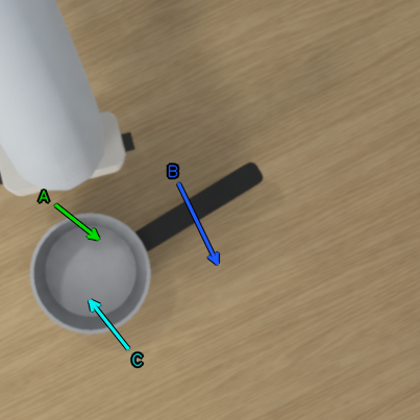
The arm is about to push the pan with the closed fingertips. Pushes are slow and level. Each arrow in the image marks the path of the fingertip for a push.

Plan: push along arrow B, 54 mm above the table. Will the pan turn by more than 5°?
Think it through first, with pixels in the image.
The push goes from [178, 184] to [216, 262].
In the image, it goes mostly down.
The center of mass is at [98, 266].
The push's line passes right of the center of mass.
Pushing down, right of the center of mass, turns it clockwise.
Answer: Yes
